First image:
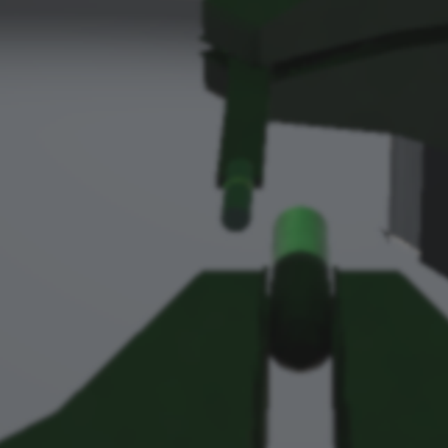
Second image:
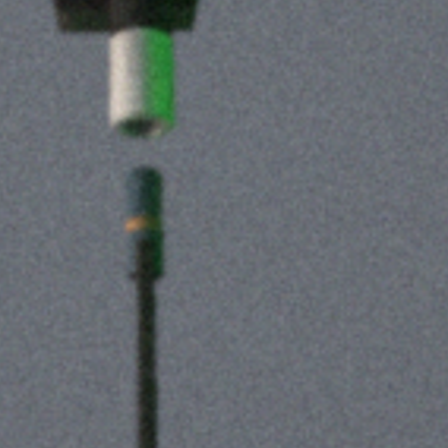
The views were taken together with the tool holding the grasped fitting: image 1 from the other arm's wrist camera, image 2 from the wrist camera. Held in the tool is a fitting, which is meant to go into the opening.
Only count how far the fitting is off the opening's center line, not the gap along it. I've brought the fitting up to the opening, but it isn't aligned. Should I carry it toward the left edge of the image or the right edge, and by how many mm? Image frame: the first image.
The right edge, 8.2 mm
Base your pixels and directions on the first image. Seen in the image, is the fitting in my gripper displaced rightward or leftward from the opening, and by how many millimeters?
Leftward, 8.2 mm
